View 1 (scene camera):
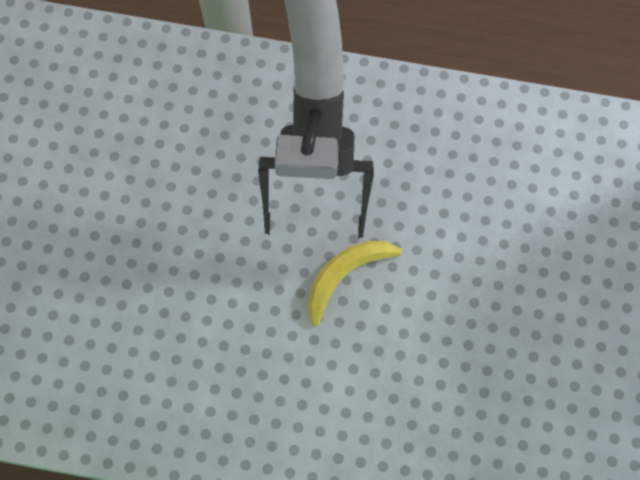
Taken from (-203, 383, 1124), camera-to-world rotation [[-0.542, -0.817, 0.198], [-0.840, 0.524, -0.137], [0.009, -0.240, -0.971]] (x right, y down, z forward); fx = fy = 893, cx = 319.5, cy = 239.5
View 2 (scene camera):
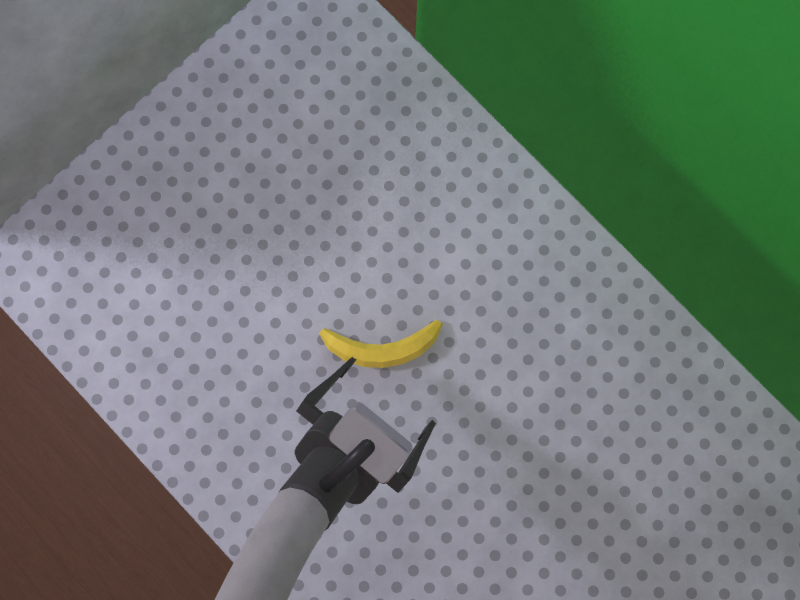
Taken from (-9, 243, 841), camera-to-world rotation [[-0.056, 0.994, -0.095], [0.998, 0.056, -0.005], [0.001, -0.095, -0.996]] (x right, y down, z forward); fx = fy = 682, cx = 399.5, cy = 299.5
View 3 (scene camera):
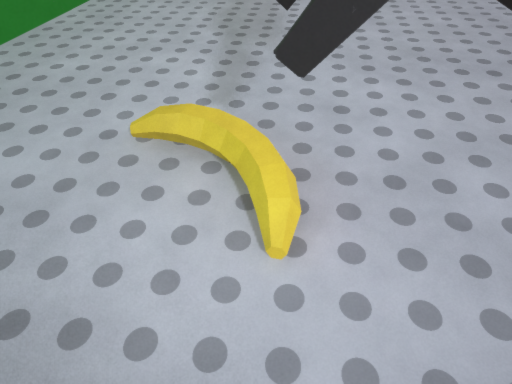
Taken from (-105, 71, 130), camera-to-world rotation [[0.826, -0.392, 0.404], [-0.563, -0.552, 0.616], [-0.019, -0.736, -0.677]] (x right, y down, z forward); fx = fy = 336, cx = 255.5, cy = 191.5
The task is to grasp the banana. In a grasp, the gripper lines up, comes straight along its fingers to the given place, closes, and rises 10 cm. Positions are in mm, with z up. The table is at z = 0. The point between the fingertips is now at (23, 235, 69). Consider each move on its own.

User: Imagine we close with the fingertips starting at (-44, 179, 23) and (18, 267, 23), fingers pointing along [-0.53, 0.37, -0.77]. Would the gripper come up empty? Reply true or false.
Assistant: true

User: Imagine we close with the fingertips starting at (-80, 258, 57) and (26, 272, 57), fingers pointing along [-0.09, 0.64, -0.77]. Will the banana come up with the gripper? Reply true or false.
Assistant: false

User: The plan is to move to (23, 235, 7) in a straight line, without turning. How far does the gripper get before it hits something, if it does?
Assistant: About 49 mm
